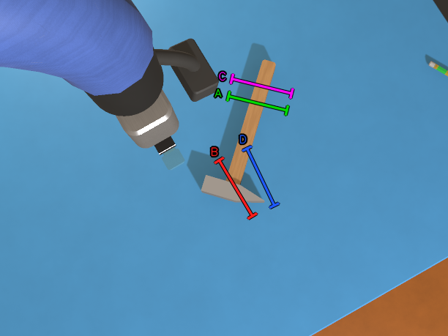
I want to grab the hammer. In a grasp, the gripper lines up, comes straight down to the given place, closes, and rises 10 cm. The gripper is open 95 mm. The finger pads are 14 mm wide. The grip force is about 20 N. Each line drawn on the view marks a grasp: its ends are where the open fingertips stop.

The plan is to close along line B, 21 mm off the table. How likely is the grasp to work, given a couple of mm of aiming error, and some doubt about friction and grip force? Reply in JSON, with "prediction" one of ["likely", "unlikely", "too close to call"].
{"prediction": "likely"}
